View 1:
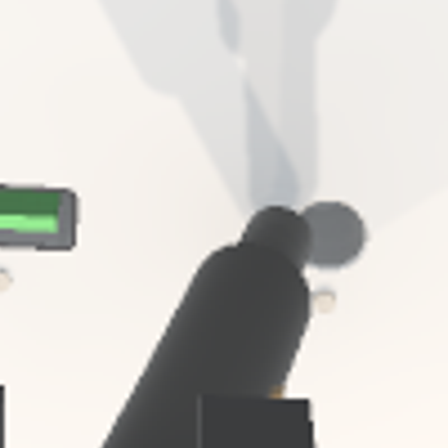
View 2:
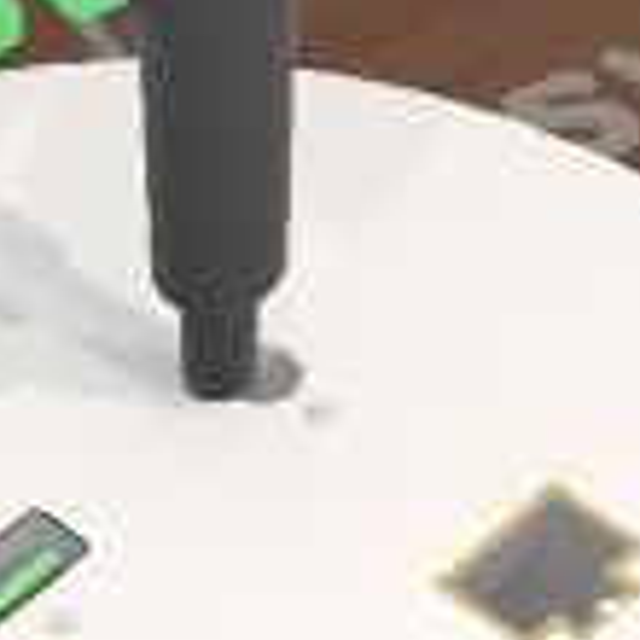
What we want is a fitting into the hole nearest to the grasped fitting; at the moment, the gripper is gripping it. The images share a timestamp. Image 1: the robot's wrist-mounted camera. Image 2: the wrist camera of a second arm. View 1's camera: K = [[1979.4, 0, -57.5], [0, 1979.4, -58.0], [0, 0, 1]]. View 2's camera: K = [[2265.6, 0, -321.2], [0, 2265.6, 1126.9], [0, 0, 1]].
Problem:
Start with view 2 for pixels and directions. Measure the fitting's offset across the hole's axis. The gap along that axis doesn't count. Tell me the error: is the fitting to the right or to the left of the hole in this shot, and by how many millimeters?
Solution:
To the left, 3.0 millimeters

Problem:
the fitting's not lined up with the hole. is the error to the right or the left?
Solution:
to the left

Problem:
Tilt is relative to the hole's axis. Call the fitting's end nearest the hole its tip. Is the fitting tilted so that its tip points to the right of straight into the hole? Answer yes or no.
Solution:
yes

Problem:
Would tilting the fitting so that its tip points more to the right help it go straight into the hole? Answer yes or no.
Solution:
no

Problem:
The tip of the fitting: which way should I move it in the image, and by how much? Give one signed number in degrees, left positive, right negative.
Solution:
7°

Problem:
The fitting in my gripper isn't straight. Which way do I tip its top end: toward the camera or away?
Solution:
Away from the camera.

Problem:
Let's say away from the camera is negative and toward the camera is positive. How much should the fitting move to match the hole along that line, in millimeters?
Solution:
-3.3 mm

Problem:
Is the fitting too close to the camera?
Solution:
Yes.

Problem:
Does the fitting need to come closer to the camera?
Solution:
No.
